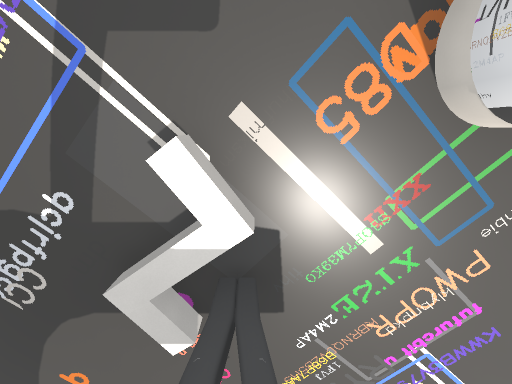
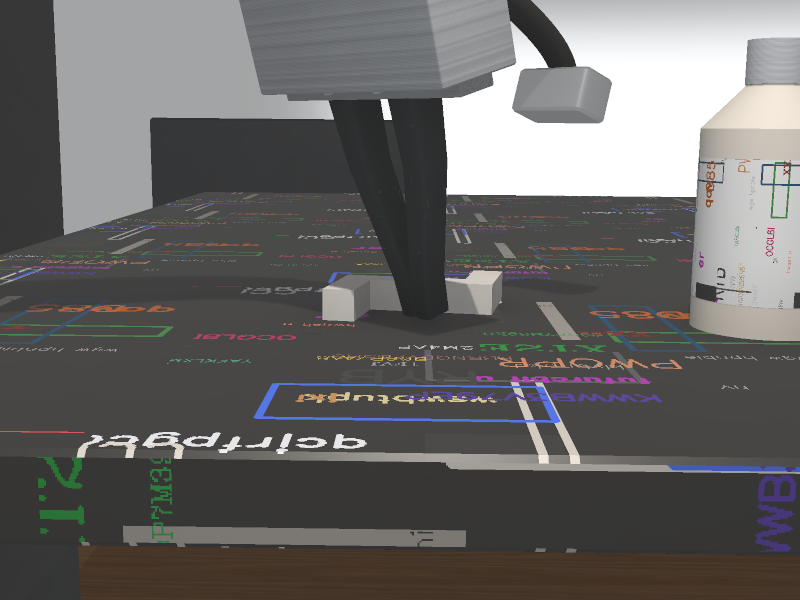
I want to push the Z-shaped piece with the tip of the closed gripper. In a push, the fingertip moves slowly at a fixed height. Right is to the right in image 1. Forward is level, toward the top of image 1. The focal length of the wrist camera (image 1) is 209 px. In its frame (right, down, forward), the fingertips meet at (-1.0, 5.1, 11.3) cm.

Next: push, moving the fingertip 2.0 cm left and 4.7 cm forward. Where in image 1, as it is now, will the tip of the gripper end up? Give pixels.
(193, 204)

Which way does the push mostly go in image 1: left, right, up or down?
up

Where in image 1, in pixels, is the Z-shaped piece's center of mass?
(180, 255)

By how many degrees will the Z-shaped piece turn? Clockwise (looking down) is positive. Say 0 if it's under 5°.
-28

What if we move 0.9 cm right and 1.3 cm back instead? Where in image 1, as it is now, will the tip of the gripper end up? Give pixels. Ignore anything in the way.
(255, 304)

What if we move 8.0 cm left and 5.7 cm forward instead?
(60, 182)

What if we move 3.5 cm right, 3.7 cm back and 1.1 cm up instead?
(302, 356)

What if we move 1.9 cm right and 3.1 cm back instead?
(271, 330)

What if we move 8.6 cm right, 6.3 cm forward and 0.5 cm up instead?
(435, 174)
